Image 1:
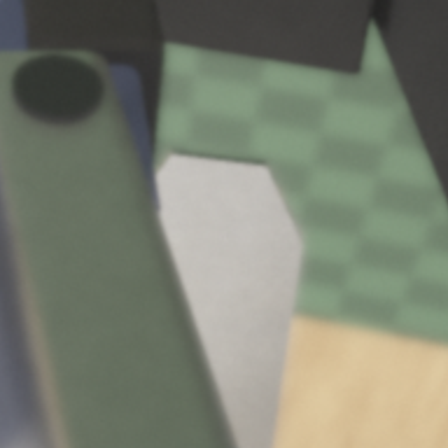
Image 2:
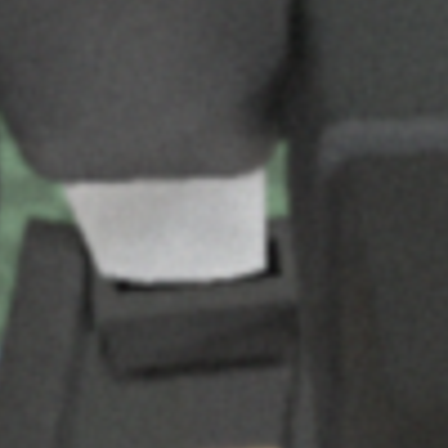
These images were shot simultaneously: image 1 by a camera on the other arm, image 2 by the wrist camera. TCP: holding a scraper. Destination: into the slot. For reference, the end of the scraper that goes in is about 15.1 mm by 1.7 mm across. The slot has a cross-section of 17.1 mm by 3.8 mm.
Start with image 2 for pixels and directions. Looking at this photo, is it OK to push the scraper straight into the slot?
Not yet. Roll the scraper 4 degrees counterclockwise, as seen from its back end. Shift the scraper 0.9 mm right and 2.7 mm up in the image. Then slide it straight in.
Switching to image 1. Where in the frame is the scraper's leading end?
(218, 157)
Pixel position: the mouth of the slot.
(221, 22)
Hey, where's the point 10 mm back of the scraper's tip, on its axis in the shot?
(210, 243)
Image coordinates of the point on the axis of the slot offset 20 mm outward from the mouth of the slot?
(199, 201)
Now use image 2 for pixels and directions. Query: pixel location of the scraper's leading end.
(186, 275)
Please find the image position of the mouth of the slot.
(196, 266)
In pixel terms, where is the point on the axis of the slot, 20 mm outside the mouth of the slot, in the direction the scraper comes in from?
(194, 231)
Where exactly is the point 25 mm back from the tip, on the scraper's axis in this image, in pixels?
(175, 228)
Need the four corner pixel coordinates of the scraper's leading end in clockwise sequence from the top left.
(146, 271), (225, 268), (226, 278), (146, 281)
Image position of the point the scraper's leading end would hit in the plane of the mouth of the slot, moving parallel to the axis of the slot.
(187, 293)
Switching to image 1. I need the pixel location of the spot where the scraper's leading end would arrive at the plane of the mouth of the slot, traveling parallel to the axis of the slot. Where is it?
(233, 45)
